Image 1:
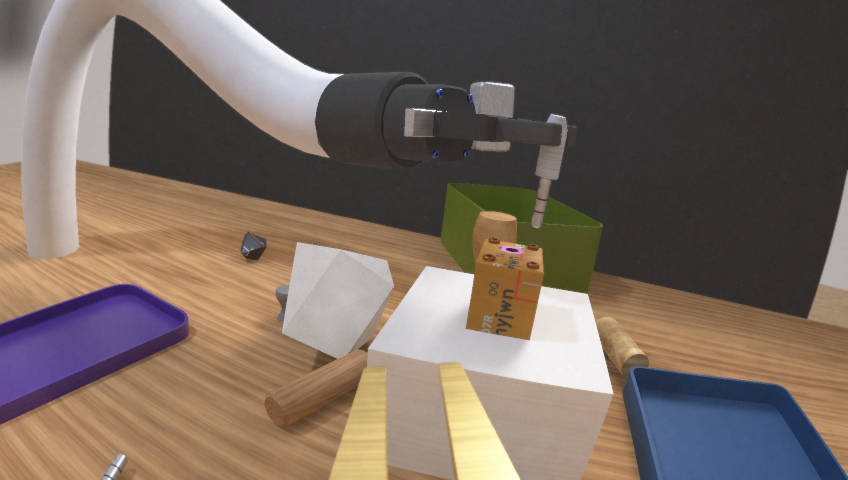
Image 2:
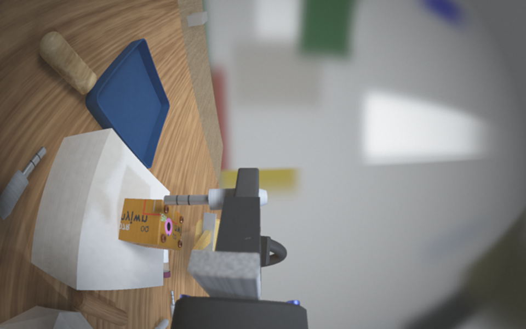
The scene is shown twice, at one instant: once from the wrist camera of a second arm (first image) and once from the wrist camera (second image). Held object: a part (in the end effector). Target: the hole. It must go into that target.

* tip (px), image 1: (535, 226)
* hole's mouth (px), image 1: (512, 250)
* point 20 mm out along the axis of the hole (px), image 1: (518, 213)
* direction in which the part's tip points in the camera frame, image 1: [-0.13, 0.93, 0.36]
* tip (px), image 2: (164, 200)
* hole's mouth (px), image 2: (168, 226)
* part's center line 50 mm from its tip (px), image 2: (243, 198)
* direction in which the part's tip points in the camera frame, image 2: [-0.99, 0.04, -0.13]
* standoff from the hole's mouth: 8.2 mm
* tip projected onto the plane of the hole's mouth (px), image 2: (153, 199)
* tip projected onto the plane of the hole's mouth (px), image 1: (533, 240)

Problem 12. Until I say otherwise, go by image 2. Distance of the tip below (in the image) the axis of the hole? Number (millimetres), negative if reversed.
-18.0

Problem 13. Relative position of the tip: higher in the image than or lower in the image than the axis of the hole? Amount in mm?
higher, 18.0 mm

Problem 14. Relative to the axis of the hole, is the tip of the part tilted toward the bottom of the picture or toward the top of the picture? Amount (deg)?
down, 1°

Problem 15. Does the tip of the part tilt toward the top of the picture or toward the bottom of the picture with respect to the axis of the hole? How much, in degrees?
down, 1°

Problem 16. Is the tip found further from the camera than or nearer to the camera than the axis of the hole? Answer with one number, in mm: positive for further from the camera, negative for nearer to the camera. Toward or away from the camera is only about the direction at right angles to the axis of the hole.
-23.7

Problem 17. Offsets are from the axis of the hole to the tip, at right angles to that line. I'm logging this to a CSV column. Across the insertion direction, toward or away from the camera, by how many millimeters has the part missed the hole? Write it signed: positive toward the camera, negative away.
23.7

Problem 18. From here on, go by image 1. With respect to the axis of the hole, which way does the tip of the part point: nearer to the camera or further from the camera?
further

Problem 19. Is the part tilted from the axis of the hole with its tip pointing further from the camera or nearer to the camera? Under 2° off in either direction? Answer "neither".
further
